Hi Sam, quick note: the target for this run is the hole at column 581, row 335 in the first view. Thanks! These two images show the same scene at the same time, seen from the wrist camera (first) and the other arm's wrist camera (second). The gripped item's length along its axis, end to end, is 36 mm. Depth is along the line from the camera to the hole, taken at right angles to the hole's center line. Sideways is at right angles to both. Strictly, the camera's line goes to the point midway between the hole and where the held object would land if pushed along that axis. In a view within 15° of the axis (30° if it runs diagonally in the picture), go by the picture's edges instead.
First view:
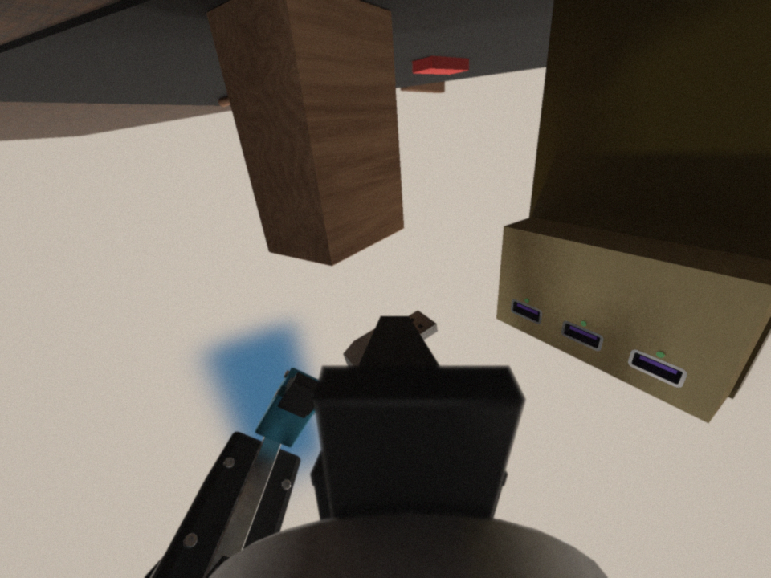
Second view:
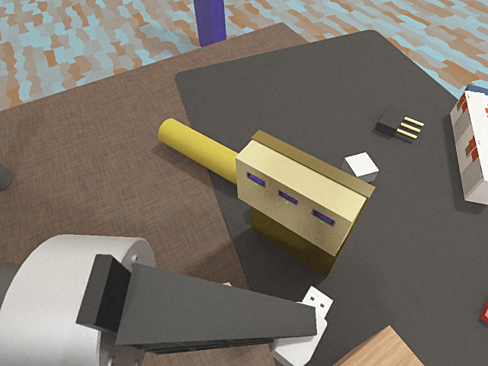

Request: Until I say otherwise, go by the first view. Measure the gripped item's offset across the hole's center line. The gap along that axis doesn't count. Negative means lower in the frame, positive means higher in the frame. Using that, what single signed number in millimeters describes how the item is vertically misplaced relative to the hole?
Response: +32.7 mm
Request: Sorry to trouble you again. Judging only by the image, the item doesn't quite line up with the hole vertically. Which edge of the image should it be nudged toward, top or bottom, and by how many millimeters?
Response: Bottom, 32.7 mm
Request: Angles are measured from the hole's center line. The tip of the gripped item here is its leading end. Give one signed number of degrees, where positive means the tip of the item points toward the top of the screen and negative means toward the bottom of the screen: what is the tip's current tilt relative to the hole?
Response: 6
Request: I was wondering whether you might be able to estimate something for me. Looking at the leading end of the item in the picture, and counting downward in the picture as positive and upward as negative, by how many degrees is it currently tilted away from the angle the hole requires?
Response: -6°
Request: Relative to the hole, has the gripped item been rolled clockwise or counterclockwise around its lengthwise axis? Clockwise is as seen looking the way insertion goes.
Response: Clockwise
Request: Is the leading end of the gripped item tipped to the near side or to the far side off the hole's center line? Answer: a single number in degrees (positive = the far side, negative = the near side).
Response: -8
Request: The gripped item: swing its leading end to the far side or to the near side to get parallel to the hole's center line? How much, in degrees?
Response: 8° to the far side
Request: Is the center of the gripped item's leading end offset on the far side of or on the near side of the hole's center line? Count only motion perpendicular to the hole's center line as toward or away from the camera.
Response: Far side
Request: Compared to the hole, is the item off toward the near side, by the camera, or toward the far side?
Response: Toward the far side, 26.6 mm.
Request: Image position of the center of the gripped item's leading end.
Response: [427, 320]
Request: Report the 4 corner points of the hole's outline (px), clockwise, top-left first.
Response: [565, 322], [600, 337], [597, 348], [563, 333]
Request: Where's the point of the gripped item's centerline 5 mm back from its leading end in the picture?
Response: [418, 326]
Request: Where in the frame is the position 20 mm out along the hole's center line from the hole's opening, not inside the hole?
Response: [548, 357]
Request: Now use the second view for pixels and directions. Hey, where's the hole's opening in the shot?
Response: [287, 197]
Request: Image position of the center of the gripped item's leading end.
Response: [320, 294]
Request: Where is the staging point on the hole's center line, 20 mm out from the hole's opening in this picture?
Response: [269, 222]
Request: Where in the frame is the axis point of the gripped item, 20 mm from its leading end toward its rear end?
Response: [302, 329]
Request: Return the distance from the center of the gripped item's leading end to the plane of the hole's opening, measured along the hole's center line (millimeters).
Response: 37.6
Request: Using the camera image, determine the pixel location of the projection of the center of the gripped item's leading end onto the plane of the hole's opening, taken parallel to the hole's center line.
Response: [354, 237]
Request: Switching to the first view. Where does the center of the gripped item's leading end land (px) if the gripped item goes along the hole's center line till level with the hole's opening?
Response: [490, 291]
